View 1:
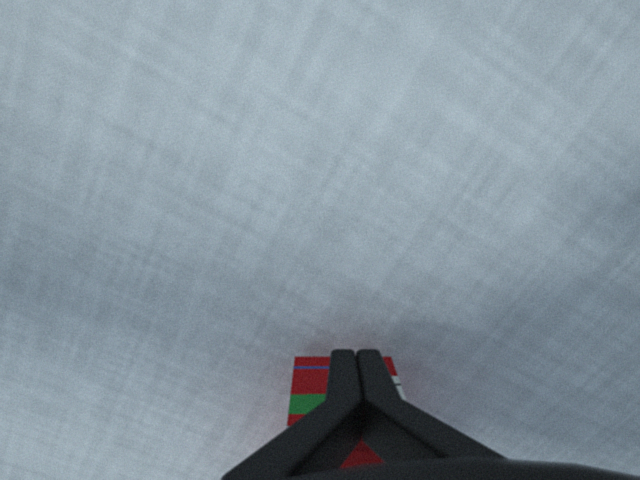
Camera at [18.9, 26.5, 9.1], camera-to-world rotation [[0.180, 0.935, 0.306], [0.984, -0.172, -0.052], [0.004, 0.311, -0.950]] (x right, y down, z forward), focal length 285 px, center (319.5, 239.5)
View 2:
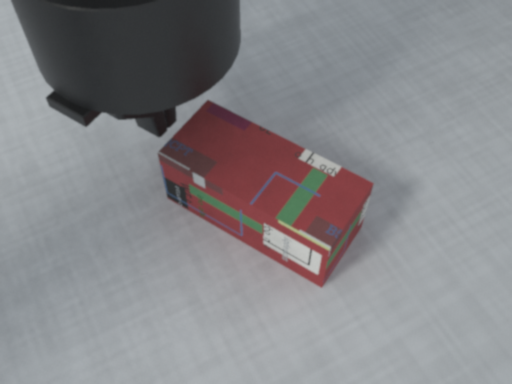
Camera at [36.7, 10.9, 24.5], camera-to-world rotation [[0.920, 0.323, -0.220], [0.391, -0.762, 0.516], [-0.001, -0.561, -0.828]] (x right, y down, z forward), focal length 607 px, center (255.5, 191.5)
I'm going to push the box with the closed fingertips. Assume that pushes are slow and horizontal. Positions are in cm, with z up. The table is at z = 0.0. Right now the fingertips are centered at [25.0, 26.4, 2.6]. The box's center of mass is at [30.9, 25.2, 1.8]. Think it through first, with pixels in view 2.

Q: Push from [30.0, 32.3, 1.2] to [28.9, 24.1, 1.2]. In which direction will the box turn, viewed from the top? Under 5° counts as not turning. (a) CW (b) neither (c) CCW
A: Center of mass: [263, 191]
Path: [298, 89] to [211, 204]
Looking along the push, its line passes 1.9 cm right of the center of mass.
Pushing on the right turns it counterclockwise.
Answer: c
